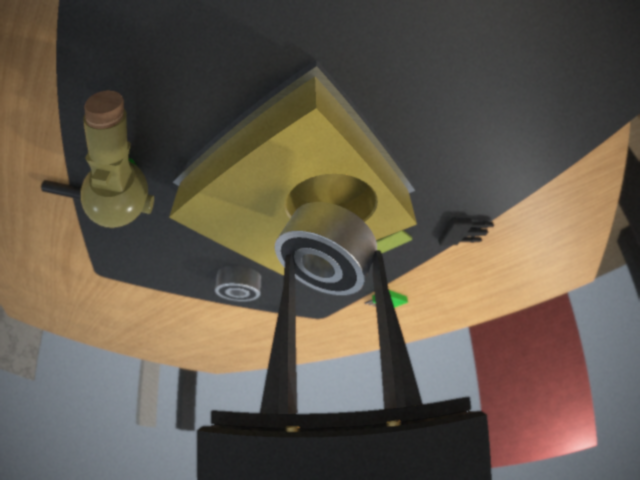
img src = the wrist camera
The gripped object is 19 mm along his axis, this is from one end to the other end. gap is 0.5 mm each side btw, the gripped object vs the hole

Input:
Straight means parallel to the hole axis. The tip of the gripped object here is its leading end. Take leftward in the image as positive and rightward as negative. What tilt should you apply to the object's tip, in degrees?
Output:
25°
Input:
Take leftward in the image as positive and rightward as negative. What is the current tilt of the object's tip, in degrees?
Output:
-25°
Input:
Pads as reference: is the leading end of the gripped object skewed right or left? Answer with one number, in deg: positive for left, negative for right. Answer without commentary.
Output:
-25
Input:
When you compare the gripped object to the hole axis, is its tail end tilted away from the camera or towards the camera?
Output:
towards
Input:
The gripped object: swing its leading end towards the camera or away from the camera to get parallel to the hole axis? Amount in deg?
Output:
towards, 9°
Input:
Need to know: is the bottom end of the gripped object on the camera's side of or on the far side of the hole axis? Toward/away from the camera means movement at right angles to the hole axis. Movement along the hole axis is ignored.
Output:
far side
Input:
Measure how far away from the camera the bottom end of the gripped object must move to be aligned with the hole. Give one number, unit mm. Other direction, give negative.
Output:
-4
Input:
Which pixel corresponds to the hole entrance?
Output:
(331, 206)
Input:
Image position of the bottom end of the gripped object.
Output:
(333, 237)
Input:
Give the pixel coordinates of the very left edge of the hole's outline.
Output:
(286, 209)
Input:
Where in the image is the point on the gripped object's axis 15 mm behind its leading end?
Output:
(320, 260)
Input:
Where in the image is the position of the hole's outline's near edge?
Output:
(329, 175)
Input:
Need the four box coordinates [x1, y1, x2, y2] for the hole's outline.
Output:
[286, 175, 375, 231]
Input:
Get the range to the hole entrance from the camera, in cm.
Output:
15.3 cm
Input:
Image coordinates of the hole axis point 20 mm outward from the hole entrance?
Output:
(333, 240)
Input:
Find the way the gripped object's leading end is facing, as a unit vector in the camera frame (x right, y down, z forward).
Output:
[0.39, -0.73, 0.56]
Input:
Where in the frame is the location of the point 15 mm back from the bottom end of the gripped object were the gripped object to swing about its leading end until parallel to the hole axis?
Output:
(334, 264)
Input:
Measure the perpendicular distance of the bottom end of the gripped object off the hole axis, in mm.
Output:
4 mm
